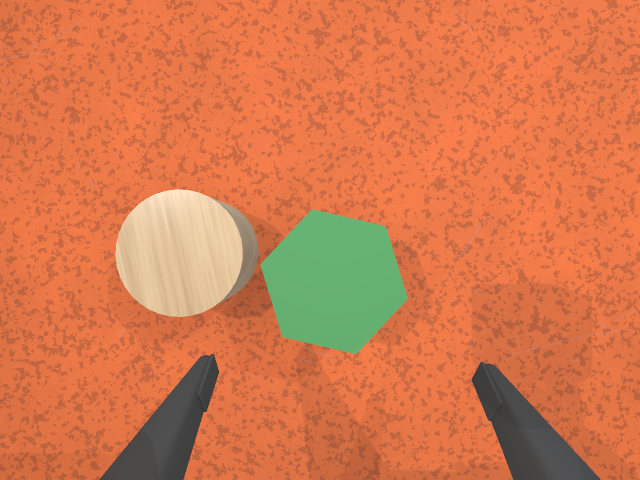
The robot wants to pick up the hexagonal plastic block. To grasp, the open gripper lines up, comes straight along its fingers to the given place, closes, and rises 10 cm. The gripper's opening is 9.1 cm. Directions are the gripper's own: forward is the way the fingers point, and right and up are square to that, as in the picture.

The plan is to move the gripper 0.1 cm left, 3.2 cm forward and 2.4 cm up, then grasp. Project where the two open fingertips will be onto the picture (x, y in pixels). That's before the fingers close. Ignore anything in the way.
(228, 253) and (459, 259)

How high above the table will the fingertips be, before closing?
4.0 cm

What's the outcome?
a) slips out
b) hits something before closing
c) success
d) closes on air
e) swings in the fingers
c
